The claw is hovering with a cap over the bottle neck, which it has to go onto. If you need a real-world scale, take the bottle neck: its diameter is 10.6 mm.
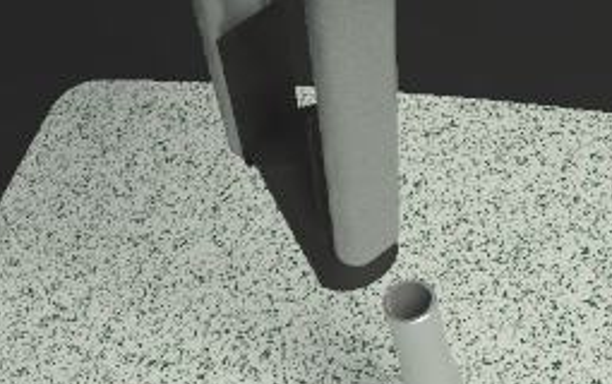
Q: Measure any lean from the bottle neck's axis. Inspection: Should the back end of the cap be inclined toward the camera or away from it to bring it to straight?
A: The back end should be inclined 12° toward the camera.

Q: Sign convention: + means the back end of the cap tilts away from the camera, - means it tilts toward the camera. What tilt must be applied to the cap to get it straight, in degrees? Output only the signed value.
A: -12

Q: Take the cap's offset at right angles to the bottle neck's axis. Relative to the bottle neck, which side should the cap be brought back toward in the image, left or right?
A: Right

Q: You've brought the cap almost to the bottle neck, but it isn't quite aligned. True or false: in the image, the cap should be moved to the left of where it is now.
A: False

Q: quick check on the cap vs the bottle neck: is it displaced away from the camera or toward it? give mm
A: away from the camera, 3 mm

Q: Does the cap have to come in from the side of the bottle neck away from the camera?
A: Yes

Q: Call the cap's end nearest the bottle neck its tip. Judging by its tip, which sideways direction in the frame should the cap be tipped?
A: Left

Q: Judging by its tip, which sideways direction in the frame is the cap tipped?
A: Right
